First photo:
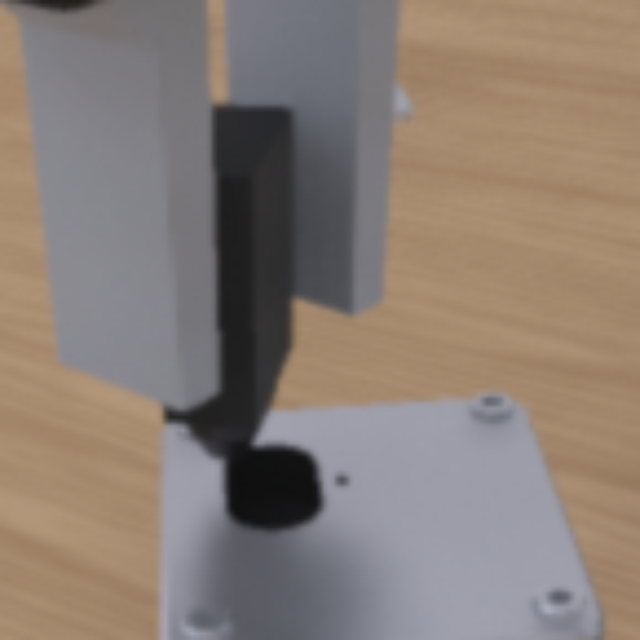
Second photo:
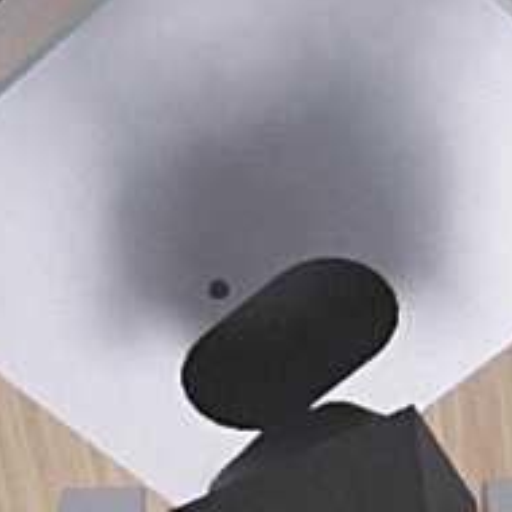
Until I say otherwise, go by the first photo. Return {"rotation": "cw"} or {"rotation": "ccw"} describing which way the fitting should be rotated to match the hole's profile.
{"rotation": "ccw"}
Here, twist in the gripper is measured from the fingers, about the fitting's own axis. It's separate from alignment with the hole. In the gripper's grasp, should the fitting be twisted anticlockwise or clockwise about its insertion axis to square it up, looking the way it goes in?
Clockwise
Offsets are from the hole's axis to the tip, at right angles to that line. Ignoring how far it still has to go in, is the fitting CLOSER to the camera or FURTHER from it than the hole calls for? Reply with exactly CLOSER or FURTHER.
FURTHER
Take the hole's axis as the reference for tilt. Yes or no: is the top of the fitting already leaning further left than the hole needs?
no
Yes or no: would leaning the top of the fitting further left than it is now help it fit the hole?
yes
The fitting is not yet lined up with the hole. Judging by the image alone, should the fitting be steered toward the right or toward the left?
Toward the right
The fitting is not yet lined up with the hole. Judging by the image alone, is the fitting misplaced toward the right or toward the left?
Toward the left
